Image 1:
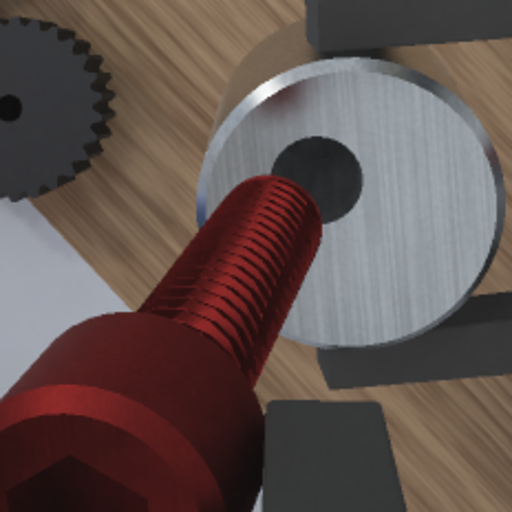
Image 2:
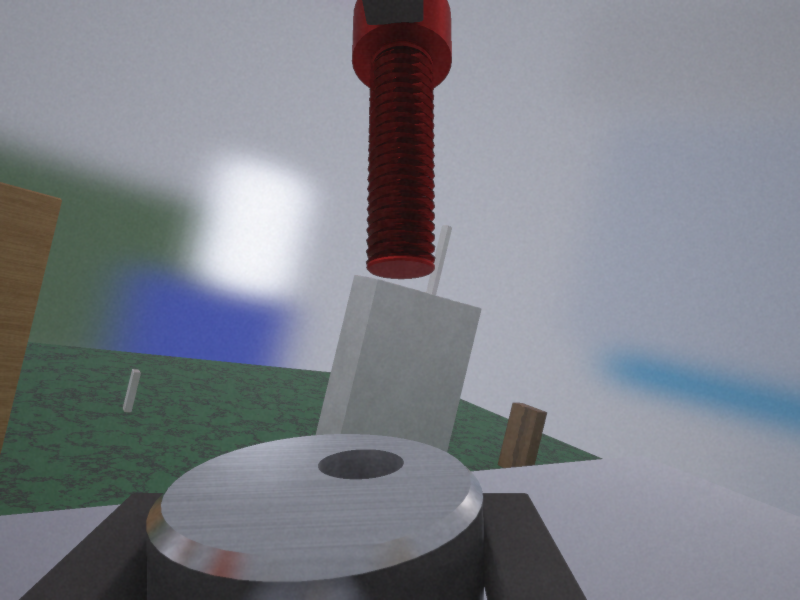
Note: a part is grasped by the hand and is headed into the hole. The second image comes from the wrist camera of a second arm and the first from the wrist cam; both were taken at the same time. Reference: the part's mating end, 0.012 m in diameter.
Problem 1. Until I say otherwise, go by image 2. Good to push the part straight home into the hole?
Not yet. Swing the part's back end 12° toward the camera, pivoting on its leading end. Shift the part 7 mm left and 5 mm toward the camera. Then push it straight in.
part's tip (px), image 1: [272, 223]
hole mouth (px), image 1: [316, 181]
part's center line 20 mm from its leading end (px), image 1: [221, 305]
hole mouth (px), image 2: [361, 462]
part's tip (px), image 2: [400, 270]
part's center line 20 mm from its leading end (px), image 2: [401, 161]
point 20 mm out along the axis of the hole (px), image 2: [359, 334]
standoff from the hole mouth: 30 mm
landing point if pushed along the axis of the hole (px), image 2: [402, 451]
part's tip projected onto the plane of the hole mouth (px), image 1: [277, 138]
